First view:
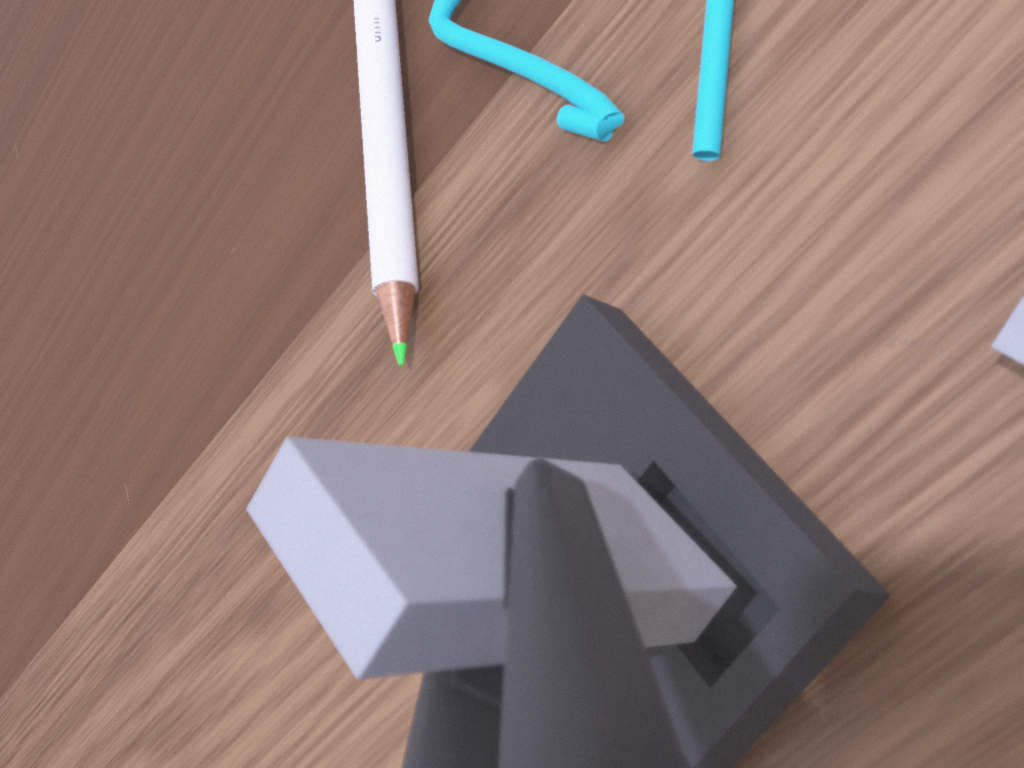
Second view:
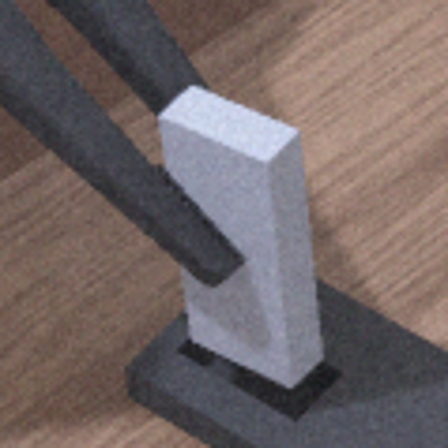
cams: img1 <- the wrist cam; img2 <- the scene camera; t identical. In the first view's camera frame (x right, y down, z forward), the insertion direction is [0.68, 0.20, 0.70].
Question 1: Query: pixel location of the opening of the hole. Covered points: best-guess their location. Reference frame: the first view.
(680, 569)

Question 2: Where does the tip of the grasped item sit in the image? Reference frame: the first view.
(656, 550)

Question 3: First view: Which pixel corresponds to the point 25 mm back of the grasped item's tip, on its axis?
(555, 551)

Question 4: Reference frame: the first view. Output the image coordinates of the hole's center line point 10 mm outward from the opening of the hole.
(642, 563)

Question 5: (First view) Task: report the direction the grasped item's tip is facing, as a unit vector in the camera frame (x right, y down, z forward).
[0.66, 0.10, 0.75]

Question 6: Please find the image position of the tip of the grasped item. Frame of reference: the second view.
(256, 349)

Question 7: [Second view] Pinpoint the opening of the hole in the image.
(259, 362)

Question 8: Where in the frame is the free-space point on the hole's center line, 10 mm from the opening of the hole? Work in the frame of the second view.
(257, 334)

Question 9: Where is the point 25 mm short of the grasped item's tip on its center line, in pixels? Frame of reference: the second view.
(246, 269)

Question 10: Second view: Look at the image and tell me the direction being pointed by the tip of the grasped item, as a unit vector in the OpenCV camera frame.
[0.09, 0.67, 0.73]

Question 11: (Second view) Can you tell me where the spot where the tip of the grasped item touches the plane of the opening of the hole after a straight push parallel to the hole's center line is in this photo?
(258, 370)

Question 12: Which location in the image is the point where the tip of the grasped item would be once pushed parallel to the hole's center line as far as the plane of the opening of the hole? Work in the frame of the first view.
(683, 555)

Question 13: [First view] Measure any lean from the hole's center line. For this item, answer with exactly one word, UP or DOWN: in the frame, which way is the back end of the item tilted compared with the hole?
DOWN

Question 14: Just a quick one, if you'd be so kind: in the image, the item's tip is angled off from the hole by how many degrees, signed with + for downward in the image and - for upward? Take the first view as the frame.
-6°

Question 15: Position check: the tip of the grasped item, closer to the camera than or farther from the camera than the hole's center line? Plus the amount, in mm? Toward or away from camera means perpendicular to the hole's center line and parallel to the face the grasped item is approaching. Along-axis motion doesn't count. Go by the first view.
0.2 mm closer

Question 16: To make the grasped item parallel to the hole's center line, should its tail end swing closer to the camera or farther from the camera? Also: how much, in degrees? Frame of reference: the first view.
3 deg farther

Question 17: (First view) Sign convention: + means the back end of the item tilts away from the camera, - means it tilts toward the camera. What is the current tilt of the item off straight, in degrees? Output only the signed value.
-3

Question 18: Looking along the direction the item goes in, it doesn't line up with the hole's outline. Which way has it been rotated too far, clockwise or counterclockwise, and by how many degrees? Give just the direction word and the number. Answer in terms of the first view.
counterclockwise 2

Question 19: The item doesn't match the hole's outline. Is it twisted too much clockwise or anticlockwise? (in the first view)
anticlockwise

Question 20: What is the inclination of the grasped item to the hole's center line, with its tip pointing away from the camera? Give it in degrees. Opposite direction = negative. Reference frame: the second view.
-6

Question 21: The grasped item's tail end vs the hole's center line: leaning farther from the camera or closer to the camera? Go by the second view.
Farther
